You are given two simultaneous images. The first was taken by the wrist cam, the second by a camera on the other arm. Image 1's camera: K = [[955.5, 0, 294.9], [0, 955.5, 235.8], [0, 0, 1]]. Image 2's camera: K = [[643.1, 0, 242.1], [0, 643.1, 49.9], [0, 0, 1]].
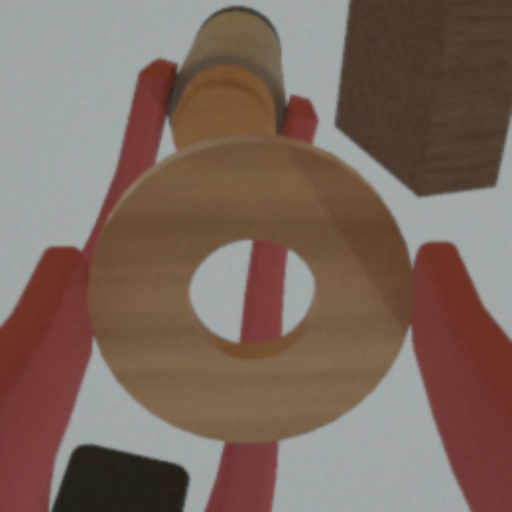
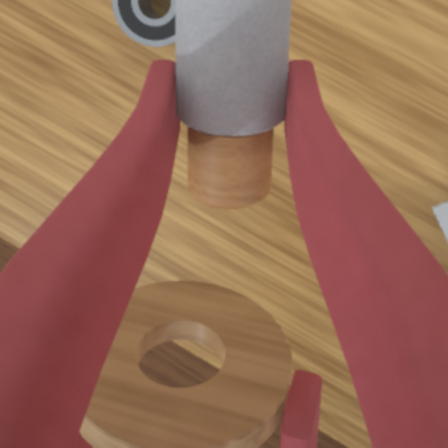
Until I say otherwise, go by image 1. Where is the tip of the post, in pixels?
(223, 132)
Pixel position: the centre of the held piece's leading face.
(251, 287)
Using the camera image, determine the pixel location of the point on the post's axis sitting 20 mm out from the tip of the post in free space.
(217, 167)
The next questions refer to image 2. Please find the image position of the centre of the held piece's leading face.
(180, 352)
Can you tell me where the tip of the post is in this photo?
(229, 190)
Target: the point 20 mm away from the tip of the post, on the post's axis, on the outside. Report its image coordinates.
(227, 281)
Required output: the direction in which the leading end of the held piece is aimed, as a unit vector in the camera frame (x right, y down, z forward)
[0.07, -0.95, -0.30]
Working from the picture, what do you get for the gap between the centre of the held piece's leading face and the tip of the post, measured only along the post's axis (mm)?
26
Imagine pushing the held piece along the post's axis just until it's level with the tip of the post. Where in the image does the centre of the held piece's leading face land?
(180, 227)
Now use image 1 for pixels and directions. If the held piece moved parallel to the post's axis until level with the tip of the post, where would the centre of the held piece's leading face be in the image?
(253, 223)
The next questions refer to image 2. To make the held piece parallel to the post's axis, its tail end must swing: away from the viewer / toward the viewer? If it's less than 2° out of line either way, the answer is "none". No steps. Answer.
none
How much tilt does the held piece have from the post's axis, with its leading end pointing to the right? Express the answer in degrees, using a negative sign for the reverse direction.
2.3
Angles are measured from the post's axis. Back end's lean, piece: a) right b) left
b
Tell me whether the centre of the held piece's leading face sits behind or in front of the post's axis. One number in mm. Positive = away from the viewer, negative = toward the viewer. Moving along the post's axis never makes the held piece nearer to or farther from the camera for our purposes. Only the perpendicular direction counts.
-12
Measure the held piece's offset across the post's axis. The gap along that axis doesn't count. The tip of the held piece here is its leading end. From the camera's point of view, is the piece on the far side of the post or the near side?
The near side
